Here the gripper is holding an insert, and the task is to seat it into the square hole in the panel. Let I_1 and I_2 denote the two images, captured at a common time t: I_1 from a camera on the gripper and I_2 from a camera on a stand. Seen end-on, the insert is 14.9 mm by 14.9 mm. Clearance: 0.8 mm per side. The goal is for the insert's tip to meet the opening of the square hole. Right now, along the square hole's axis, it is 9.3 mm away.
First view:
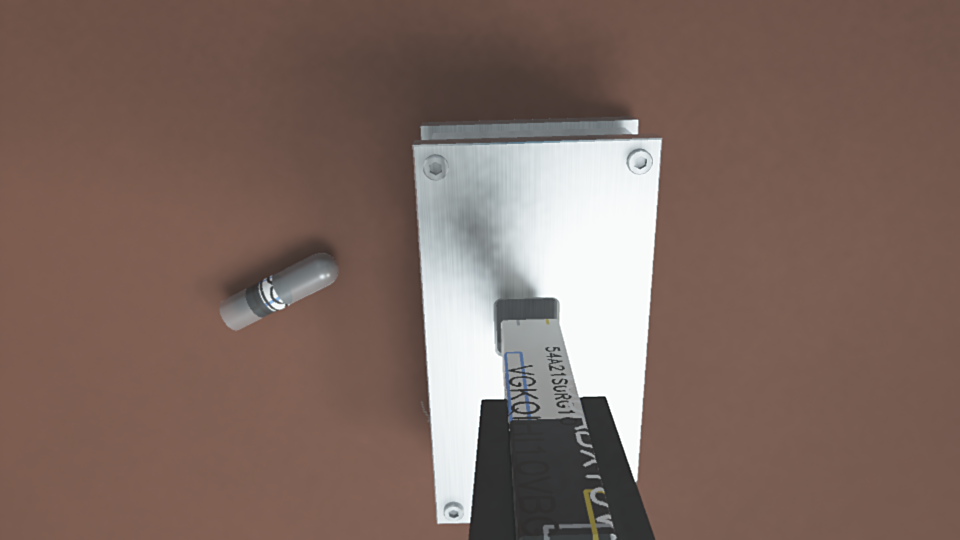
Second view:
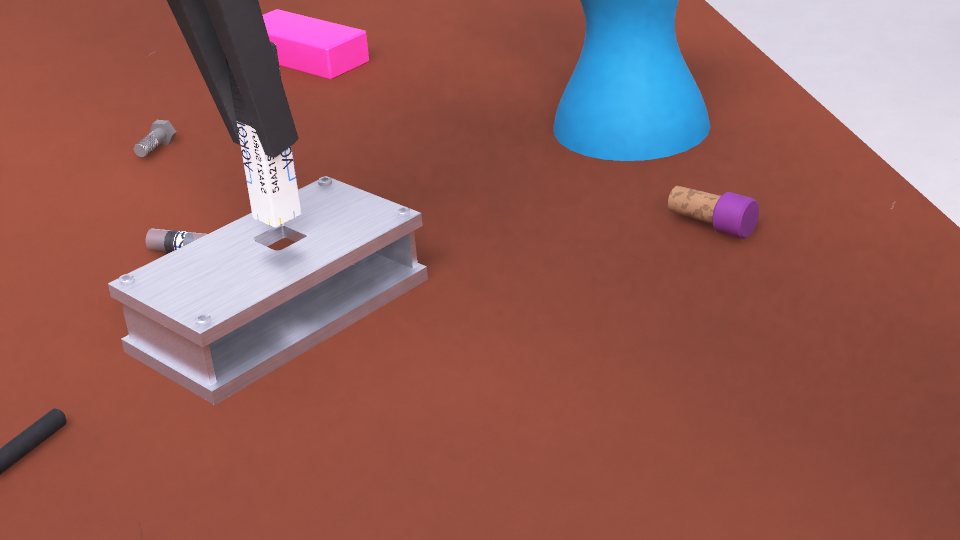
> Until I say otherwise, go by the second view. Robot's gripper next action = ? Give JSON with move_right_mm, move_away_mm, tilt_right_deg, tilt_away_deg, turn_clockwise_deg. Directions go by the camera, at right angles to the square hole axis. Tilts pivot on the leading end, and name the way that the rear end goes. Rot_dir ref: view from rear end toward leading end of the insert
{"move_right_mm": 0.0, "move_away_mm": 0.2, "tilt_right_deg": 0, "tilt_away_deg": 0, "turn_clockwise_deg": 0}
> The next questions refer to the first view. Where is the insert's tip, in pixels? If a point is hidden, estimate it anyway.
(530, 343)
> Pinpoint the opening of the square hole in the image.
(526, 327)
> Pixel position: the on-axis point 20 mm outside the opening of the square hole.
(532, 364)
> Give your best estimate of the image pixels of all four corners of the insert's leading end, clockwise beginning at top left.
(504, 322), (555, 320), (554, 365), (505, 366)
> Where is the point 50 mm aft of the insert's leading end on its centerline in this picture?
(549, 467)
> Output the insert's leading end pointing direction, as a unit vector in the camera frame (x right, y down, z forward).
[-0.01, -0.37, 0.93]
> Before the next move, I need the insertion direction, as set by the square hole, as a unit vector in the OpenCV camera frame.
[-0.01, -0.37, 0.93]
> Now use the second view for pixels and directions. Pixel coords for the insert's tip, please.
(277, 217)
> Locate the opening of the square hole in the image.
(280, 236)
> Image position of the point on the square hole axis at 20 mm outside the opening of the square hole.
(273, 194)
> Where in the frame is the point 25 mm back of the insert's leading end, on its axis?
(268, 163)
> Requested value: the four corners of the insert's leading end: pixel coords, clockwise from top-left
(255, 219), (279, 207), (299, 215), (275, 227)
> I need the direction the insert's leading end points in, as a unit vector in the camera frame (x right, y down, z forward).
[0.07, 0.86, 0.50]
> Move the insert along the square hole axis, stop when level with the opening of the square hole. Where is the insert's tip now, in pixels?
(280, 237)
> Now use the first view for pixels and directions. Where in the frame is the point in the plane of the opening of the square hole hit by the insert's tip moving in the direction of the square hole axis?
(527, 327)
